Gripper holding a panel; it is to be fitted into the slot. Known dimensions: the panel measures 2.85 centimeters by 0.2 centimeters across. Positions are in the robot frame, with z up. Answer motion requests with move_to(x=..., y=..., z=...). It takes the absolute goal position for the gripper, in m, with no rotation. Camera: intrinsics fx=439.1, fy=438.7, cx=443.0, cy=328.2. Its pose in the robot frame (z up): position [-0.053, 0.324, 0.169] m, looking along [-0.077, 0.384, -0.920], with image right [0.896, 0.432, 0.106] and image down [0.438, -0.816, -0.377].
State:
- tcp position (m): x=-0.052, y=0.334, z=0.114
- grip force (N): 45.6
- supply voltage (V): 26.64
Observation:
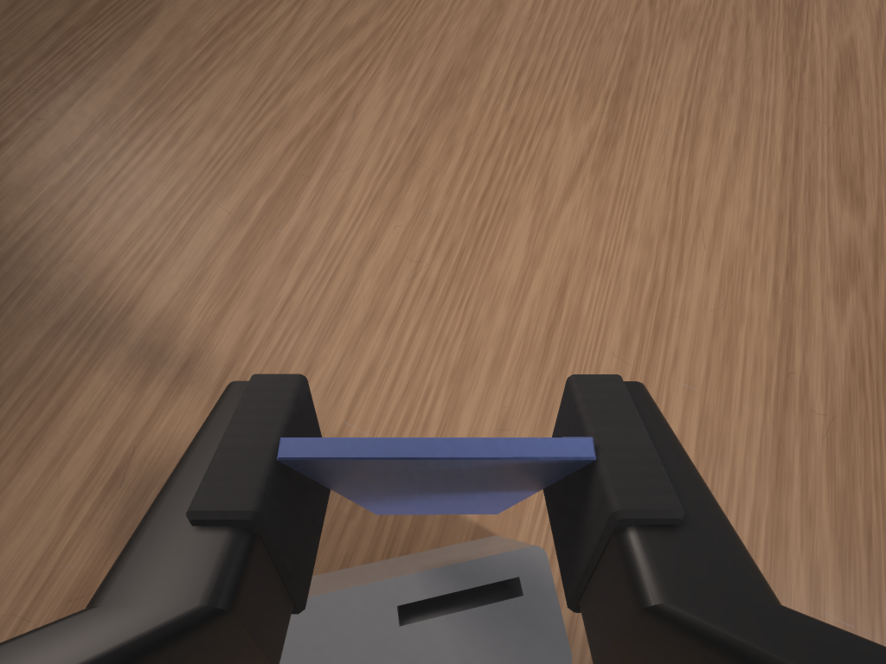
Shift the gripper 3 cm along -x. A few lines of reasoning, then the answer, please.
Now at x=-0.052, y=0.334, z=0.114
Move by x=-0.030, y=0.000, z=0.000
x: -0.052 - 0.030 = -0.082
y: 0.334 + 0.000 = 0.334
z: 0.114 + 0.000 = 0.114
Answer: move_to(x=-0.082, y=0.334, z=0.114)
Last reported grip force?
45.6 N
